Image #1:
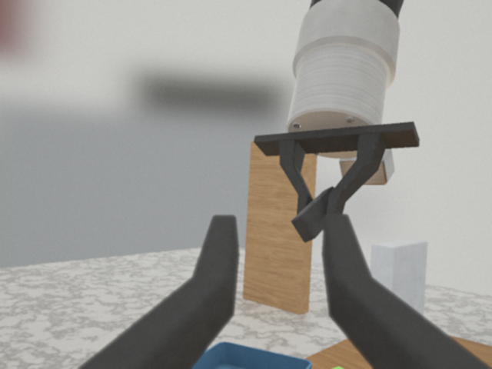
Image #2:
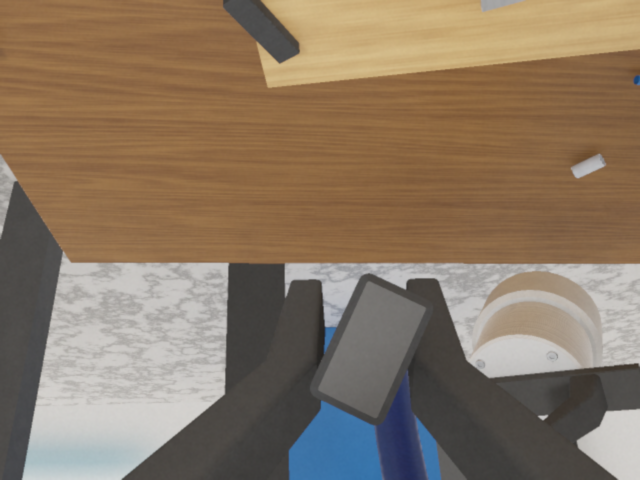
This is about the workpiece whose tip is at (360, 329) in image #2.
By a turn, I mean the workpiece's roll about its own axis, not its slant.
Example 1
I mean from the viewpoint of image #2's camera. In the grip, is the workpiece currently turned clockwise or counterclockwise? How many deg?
26 degrees clockwise
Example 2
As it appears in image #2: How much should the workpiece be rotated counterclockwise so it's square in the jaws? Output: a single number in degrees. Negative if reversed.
26
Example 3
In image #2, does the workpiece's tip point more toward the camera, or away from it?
away
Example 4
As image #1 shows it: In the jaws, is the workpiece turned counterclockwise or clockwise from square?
counterclockwise
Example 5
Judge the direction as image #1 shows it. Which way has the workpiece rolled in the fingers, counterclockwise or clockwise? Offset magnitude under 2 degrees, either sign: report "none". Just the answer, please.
counterclockwise
